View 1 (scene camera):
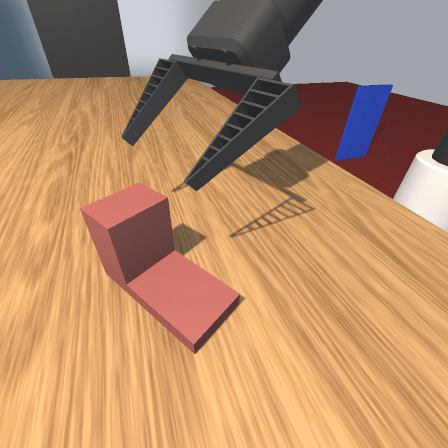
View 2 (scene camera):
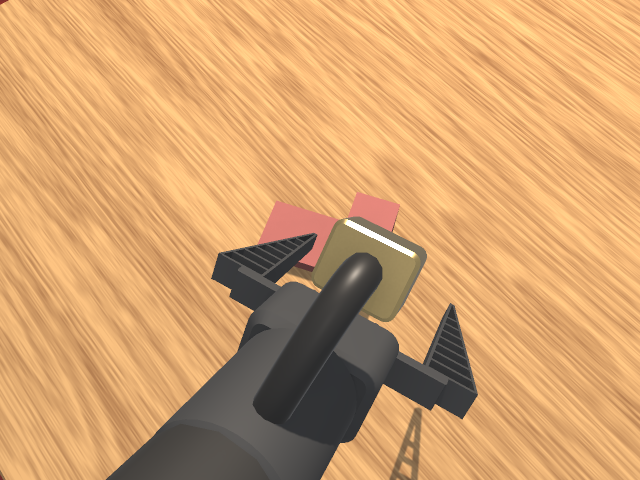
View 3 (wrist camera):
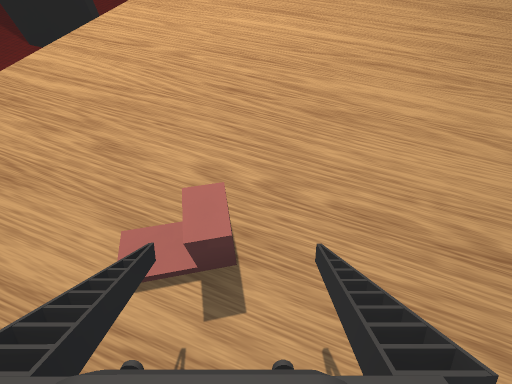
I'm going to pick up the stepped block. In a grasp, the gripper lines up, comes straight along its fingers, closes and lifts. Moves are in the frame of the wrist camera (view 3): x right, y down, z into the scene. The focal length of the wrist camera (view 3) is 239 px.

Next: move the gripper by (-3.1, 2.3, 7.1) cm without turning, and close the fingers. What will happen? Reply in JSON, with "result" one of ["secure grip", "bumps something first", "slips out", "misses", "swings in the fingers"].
{"result": "bumps something first"}

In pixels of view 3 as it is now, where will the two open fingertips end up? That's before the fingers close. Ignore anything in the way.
(153, 258) and (259, 258)

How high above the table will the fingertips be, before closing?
0.1 cm

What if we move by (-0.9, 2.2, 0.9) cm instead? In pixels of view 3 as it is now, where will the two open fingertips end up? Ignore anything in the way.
(147, 283) and (298, 283)

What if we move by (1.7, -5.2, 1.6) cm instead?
(191, 164) and (336, 166)
